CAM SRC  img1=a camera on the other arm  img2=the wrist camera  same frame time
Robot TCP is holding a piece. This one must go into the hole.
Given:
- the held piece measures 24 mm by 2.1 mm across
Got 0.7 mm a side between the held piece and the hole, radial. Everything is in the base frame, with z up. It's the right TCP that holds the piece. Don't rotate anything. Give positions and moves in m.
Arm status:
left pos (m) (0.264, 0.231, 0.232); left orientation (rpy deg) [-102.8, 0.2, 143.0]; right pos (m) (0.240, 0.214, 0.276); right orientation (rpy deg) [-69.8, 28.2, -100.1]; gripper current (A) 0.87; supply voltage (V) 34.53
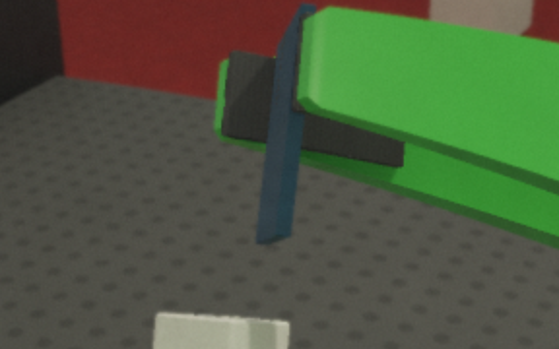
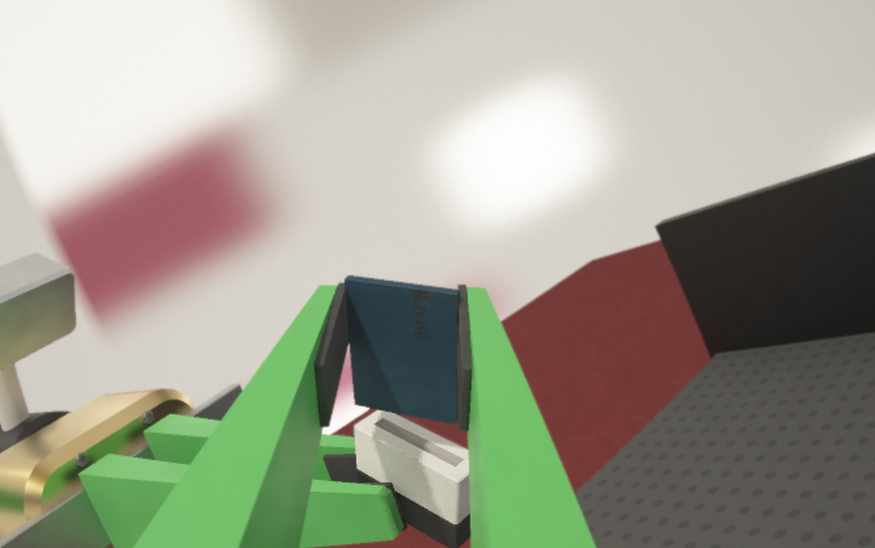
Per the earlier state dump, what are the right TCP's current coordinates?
(0.240, 0.214, 0.276)

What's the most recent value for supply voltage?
34.53 V
